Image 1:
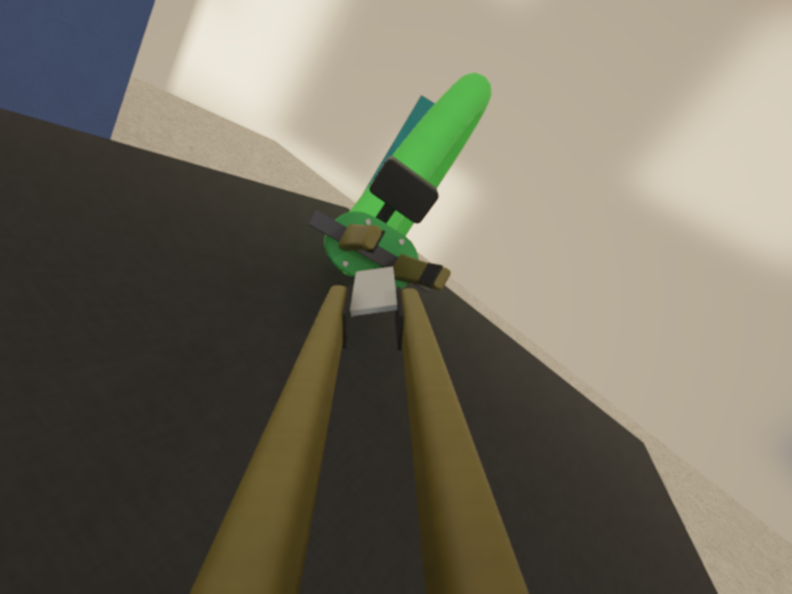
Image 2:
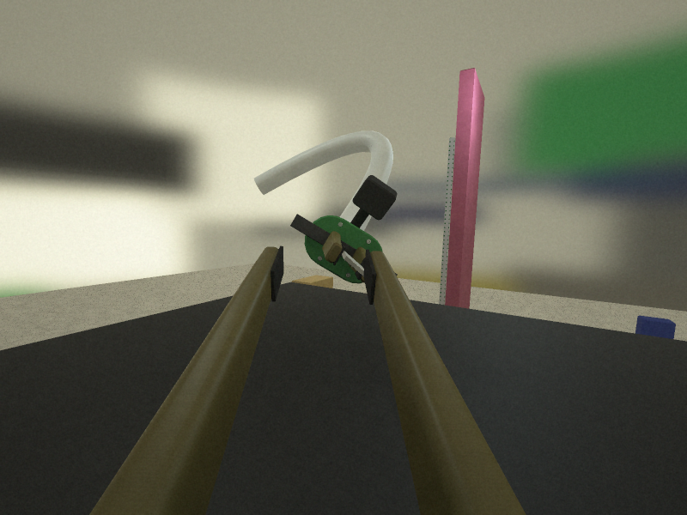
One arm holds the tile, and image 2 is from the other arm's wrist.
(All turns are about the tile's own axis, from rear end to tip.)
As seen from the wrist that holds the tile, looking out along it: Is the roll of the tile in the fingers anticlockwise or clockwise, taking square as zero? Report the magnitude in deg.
anticlockwise, 11 degrees

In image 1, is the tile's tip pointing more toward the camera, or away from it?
away

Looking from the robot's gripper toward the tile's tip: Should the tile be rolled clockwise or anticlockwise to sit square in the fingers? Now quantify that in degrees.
clockwise, 11 degrees

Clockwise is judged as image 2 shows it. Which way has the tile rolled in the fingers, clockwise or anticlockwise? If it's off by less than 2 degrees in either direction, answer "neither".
clockwise

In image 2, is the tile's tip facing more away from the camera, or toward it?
toward
